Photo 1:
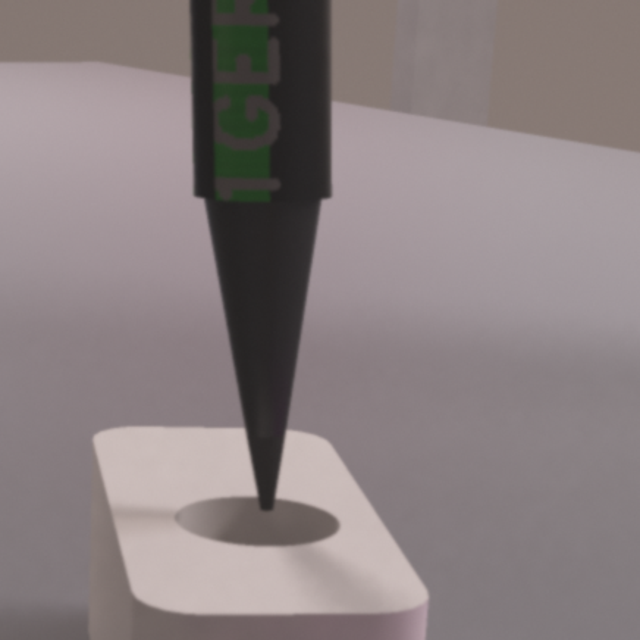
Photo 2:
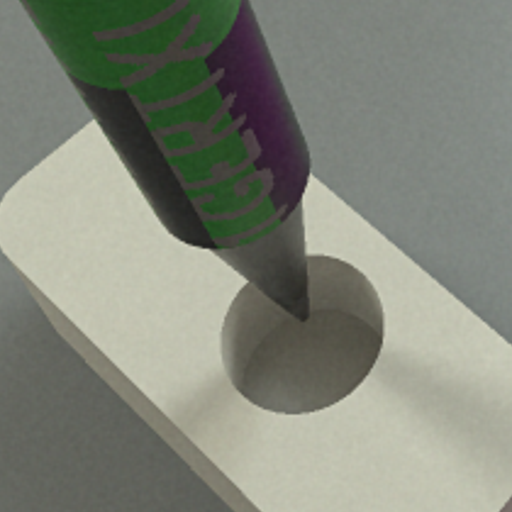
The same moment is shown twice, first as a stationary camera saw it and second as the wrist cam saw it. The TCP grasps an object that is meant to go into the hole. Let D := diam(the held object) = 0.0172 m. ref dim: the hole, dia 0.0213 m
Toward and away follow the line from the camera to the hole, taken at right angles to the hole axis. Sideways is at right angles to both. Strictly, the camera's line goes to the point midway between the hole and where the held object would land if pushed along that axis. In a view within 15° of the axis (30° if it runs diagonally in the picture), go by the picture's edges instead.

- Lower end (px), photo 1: (266, 509)
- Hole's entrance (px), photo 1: (258, 520)
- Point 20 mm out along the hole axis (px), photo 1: (265, 369)
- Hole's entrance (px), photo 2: (303, 331)
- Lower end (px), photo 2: (303, 315)
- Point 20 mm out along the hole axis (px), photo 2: (286, 271)
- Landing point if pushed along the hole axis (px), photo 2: (304, 318)
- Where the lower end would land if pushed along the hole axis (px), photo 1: (266, 517)
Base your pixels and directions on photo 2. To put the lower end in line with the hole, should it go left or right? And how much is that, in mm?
Left, 1 mm
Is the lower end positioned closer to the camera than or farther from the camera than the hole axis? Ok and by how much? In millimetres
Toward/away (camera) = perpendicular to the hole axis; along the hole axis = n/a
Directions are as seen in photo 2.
Farther, 2 mm
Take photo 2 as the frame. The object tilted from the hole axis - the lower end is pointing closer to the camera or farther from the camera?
Closer
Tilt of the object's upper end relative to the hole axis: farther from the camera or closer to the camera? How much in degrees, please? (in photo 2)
Farther, 3 degrees
